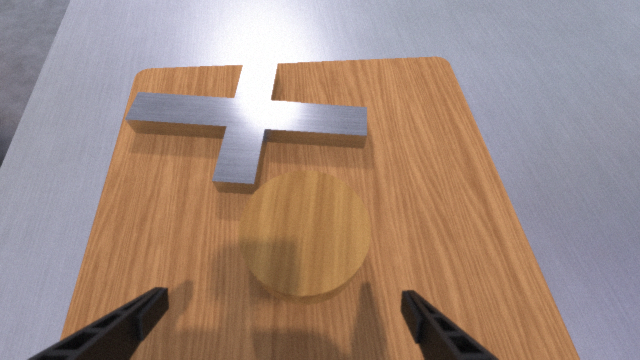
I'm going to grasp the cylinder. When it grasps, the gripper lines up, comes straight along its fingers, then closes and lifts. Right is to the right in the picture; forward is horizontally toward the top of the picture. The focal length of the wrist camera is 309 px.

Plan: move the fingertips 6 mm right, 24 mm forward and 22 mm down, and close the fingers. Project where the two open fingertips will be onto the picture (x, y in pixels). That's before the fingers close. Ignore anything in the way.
[210, 252] and [394, 255]

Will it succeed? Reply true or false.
false

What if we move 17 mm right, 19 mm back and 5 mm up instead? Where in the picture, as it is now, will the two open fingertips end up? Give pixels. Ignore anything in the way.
[199, 352] and [458, 354]

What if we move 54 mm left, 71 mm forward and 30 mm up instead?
[51, 103] and [270, 109]

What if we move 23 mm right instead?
[229, 297] and [459, 300]

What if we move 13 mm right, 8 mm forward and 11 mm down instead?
[214, 283] and [422, 285]

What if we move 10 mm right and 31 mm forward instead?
[207, 224] and [413, 227]

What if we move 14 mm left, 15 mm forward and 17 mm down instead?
[161, 269] and [358, 272]

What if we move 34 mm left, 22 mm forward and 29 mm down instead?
[135, 260] and [314, 263]
